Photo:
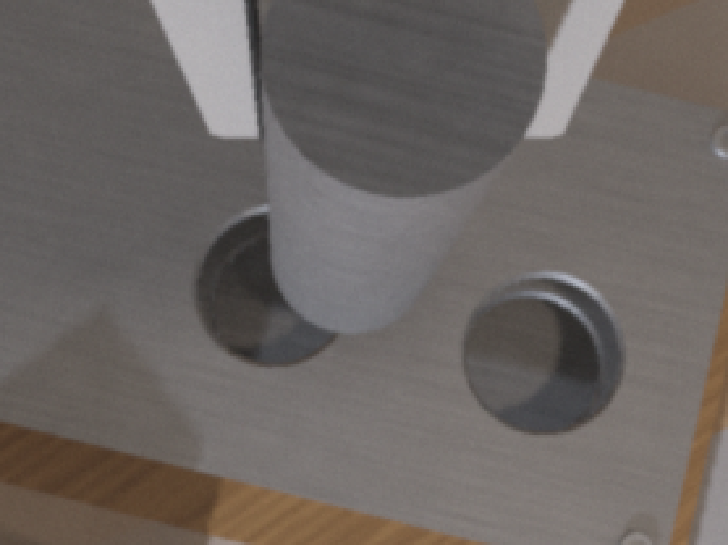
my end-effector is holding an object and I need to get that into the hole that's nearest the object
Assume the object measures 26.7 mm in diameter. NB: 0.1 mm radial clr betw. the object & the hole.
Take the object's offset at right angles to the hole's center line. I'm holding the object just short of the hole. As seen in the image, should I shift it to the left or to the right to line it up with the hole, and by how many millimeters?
To the left, 13.9 mm
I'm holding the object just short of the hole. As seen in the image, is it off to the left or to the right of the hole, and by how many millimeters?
To the right, 13.9 mm
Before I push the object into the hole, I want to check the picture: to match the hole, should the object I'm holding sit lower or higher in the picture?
lower
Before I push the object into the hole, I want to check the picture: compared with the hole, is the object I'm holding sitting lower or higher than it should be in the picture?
higher
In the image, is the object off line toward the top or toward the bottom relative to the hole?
Toward the top
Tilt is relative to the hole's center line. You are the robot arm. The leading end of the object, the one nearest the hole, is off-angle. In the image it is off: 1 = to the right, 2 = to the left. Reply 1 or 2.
2
